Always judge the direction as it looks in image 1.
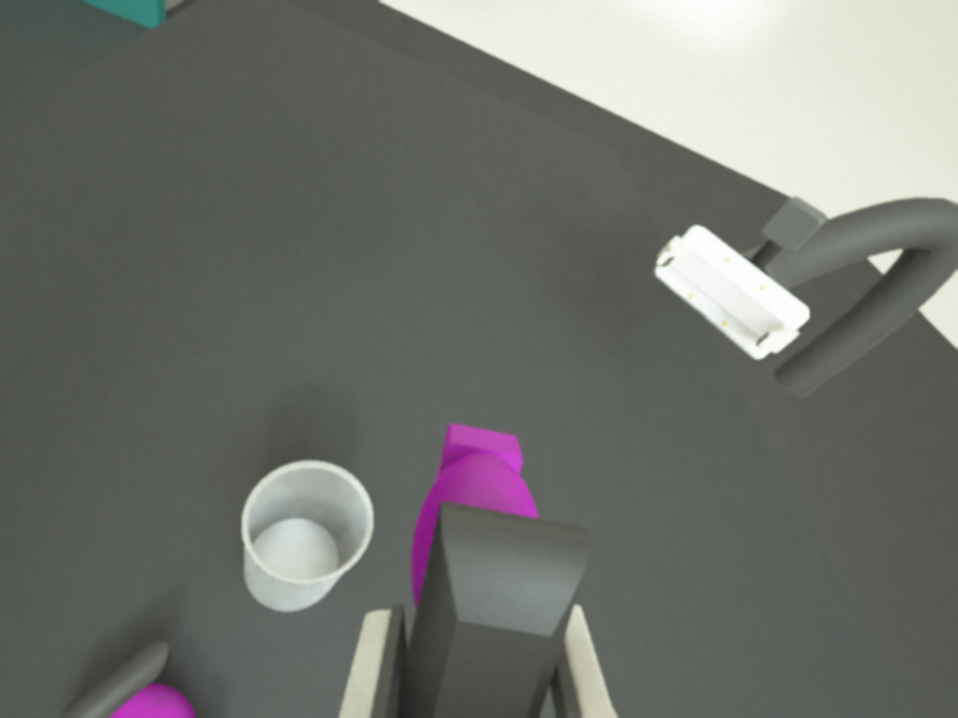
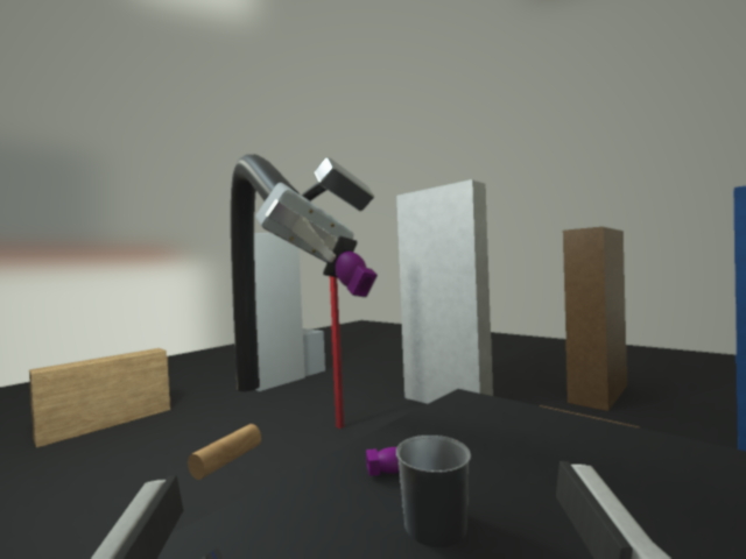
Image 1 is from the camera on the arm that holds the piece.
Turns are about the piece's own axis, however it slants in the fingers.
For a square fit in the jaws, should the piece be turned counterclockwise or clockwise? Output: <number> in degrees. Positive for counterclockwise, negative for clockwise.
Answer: 14

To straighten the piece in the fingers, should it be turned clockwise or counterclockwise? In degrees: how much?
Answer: counterclockwise, 14°
